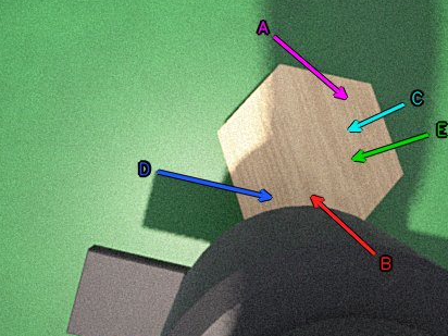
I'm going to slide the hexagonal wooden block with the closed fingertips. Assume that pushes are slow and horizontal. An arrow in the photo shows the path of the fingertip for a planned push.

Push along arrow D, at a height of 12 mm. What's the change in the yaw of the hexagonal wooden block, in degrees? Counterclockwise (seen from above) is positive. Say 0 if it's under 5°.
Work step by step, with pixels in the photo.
The push goes from (158, 172) to (269, 197).
In the photo, it goes mostly right.
The center of mass is at (304, 152).
The push's line passes below the center of mass.
Pushing right, below the center of mass, turns it counterclockwise.
Answer: 25
